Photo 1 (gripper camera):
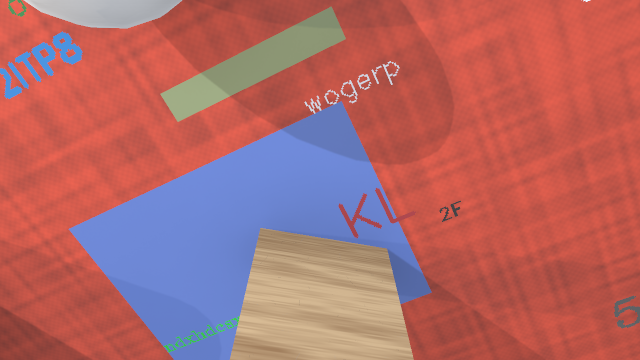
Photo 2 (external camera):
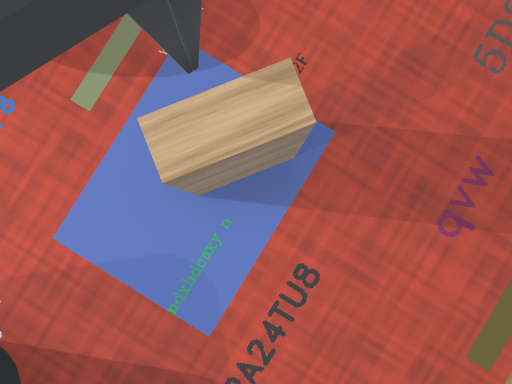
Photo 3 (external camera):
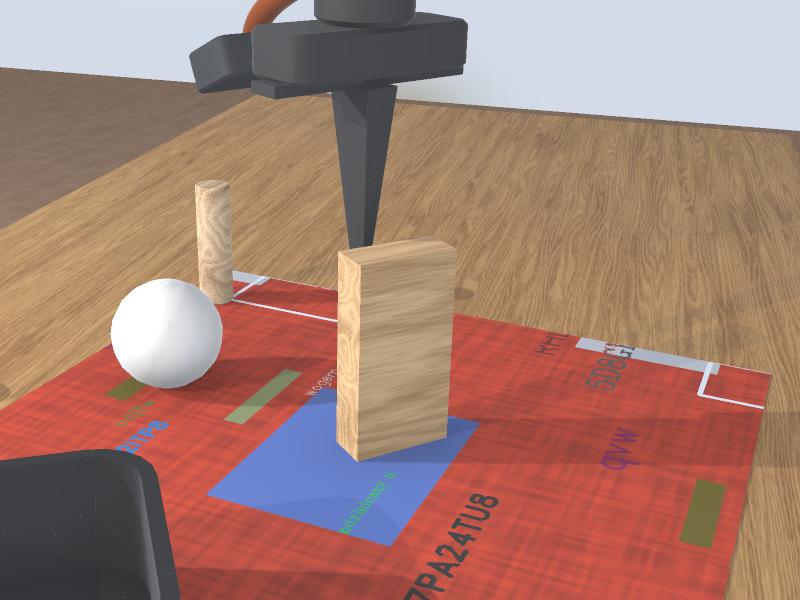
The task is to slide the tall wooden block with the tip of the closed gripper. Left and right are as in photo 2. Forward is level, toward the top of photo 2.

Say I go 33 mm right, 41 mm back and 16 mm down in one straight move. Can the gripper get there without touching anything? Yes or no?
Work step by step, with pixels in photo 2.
Path of the gripper's tip: [186, 59] to [271, 172]
Height above the table: 95 mm to 79 mm
After 12 mm, a finger hits the tall wooden block at [202, 93].
Answer: No
